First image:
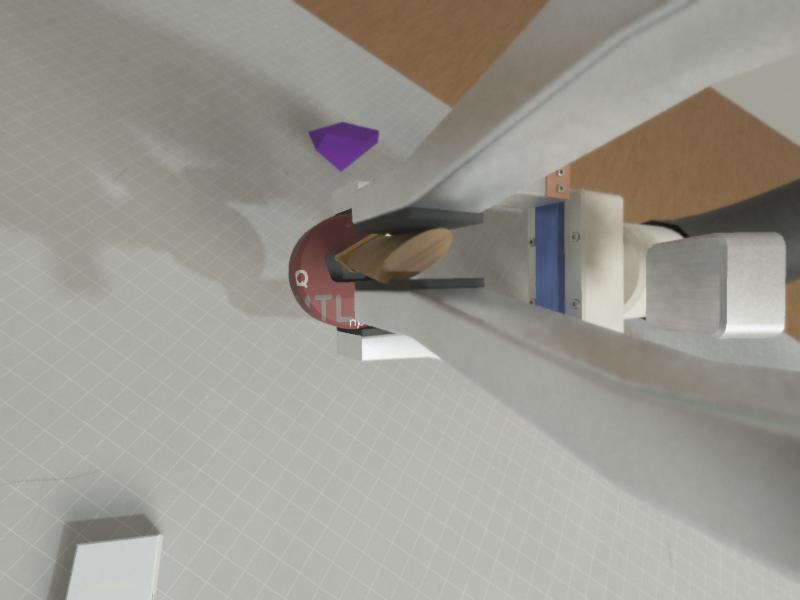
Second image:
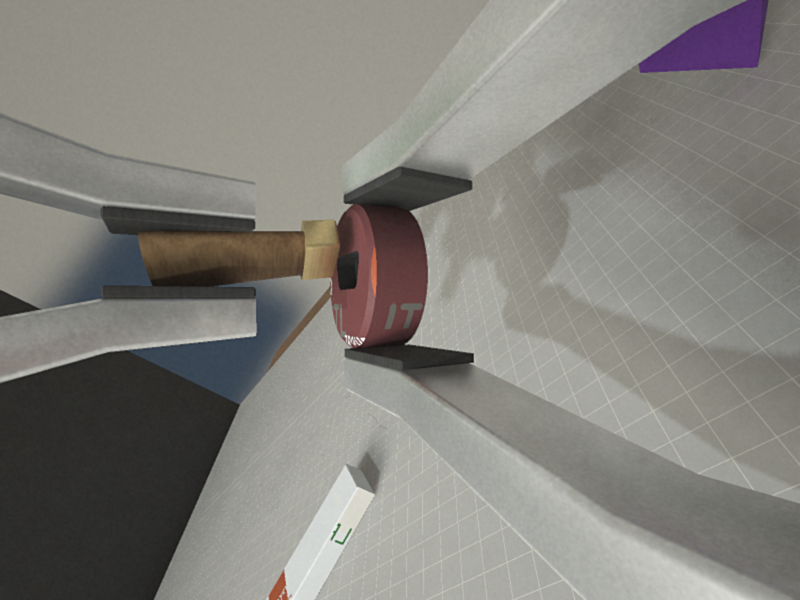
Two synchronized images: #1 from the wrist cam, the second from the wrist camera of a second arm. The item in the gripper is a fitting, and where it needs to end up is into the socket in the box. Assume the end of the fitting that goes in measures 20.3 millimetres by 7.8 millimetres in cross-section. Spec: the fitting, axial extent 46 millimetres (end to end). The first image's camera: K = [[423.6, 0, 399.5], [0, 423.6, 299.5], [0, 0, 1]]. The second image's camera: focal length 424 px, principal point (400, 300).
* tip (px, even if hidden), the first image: (362, 251)
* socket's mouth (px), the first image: (355, 267)
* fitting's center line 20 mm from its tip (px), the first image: (381, 253)
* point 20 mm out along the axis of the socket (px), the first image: (375, 264)
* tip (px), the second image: (333, 252)
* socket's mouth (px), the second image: (347, 271)
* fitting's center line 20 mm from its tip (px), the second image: (260, 256)
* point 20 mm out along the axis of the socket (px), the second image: (276, 270)
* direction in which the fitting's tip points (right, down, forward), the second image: [0.92, -0.11, 0.37]
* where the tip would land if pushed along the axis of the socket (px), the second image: (348, 252)
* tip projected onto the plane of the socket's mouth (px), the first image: (358, 252)
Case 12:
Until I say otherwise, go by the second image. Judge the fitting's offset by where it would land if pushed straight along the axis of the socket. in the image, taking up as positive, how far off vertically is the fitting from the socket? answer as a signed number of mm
+6 mm
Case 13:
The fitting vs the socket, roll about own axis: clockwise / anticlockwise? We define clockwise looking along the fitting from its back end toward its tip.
anticlockwise
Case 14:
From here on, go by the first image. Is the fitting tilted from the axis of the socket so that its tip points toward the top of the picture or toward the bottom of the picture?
up
